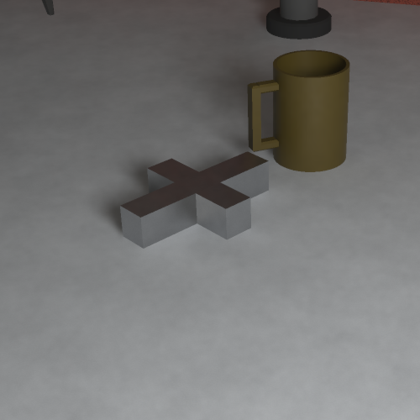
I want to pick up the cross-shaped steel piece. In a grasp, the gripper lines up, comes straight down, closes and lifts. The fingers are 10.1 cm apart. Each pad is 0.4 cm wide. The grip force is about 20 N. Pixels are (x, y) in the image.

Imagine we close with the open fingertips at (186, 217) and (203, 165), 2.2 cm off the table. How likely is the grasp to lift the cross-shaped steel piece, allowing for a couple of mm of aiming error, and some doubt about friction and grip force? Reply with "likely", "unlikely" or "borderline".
likely
